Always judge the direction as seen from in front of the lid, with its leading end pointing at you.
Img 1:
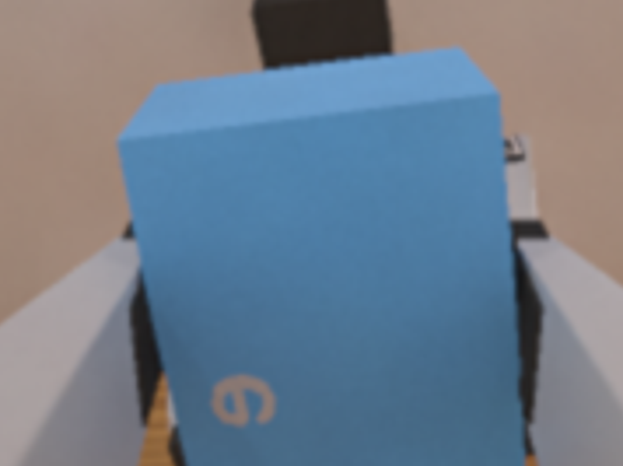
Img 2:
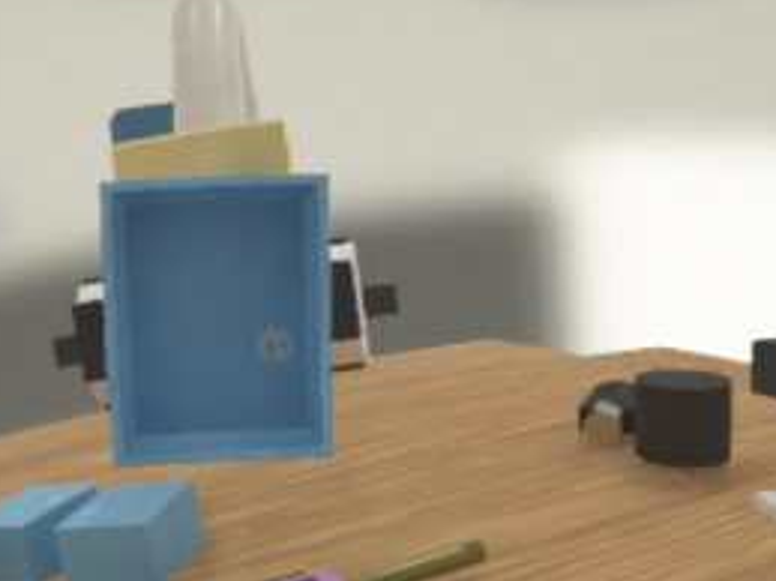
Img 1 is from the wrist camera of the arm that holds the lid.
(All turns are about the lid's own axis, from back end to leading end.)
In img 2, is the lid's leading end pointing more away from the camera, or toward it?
Toward

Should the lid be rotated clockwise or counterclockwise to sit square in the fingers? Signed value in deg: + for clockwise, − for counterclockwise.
-7

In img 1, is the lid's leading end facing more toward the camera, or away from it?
Away
